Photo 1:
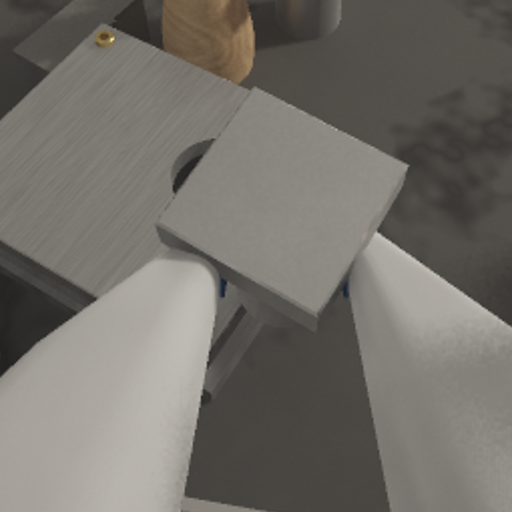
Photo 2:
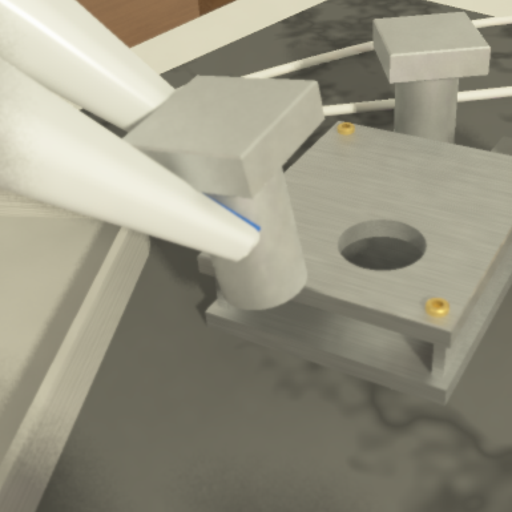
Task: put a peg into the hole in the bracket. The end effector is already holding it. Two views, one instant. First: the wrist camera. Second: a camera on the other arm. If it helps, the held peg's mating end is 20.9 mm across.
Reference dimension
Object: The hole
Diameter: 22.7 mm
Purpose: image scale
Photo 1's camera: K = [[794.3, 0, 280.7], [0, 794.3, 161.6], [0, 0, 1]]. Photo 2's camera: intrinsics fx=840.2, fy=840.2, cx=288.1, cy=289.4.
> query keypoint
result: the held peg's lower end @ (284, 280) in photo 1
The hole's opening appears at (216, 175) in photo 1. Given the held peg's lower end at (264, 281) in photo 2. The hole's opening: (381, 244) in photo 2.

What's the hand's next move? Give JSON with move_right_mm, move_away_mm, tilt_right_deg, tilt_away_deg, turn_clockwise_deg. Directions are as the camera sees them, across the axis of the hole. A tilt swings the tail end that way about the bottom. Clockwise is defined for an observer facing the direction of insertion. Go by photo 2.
{"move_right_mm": 29.2, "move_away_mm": 17.9, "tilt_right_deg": 9, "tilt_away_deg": 0, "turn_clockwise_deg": 0}
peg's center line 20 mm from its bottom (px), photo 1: (283, 247)
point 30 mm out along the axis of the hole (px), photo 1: (207, 94)
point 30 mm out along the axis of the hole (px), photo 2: (384, 139)
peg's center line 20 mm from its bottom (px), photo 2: (244, 212)
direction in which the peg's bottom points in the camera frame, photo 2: [0.20, 0.77, 0.61]
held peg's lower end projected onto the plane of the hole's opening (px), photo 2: (265, 290)
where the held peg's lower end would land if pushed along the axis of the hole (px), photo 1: (284, 286)
